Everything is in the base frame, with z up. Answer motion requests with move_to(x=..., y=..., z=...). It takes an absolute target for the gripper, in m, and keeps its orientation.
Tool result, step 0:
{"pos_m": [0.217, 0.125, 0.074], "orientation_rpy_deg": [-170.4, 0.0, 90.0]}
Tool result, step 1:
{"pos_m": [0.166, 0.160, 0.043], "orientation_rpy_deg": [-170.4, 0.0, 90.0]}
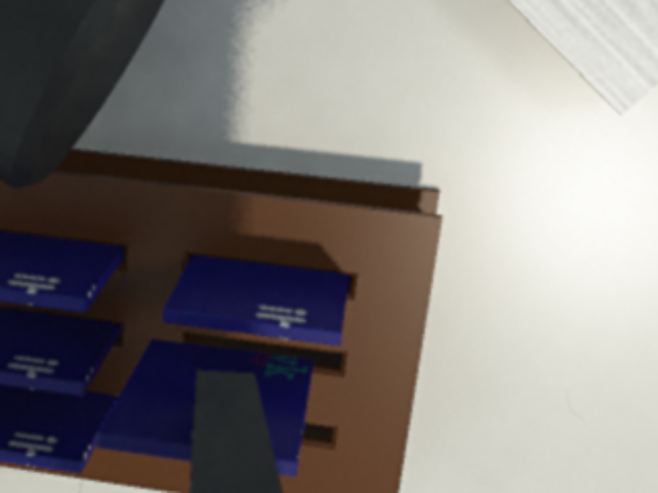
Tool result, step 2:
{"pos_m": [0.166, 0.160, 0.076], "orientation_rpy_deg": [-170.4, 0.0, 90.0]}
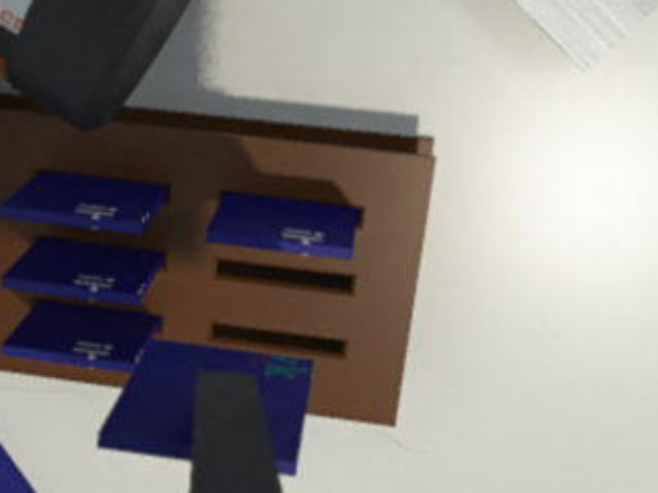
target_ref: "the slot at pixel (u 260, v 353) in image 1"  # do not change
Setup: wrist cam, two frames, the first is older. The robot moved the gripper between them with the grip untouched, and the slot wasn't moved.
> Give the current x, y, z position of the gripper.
[0.166, 0.160, 0.076]

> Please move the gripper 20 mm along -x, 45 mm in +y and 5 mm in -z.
move_to(x=0.146, y=0.205, z=0.071)

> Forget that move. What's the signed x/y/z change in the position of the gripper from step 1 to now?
[0.000, 0.000, 0.033]
